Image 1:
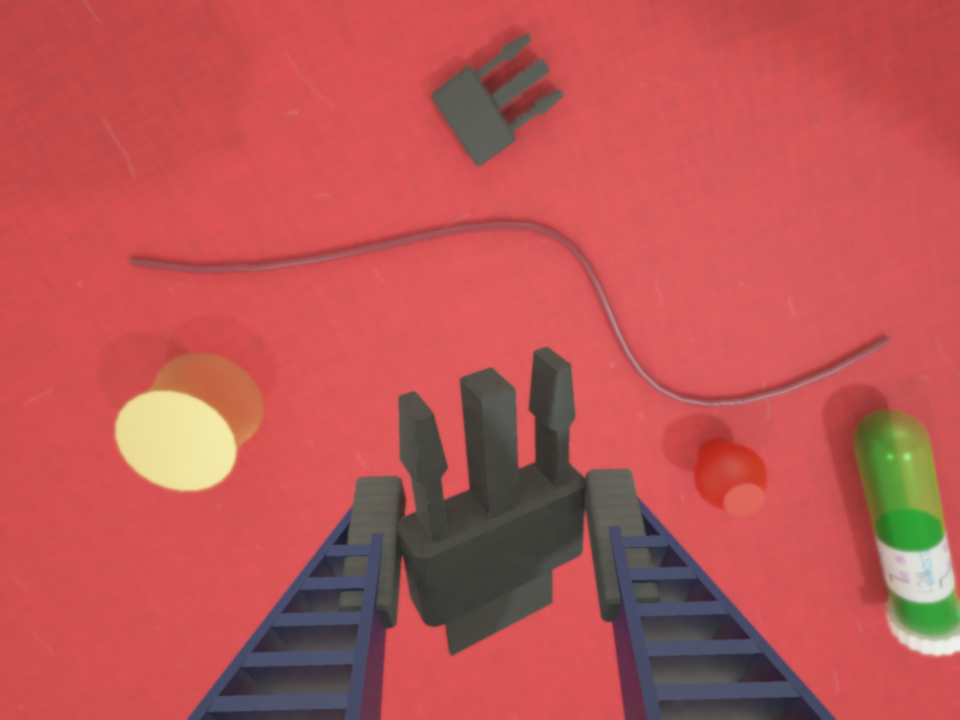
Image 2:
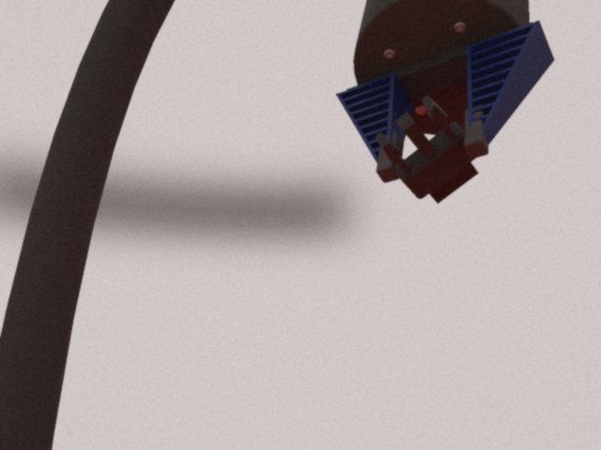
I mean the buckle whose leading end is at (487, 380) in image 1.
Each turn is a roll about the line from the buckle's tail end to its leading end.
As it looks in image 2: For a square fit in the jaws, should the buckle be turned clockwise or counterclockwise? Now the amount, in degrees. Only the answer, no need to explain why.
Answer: Clockwise, 28°
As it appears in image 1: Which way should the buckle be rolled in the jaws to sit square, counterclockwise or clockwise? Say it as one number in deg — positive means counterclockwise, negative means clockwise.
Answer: -28
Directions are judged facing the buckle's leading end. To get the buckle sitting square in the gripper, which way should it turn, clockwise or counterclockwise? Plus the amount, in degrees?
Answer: Clockwise, 28°
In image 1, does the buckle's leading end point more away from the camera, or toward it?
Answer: Toward
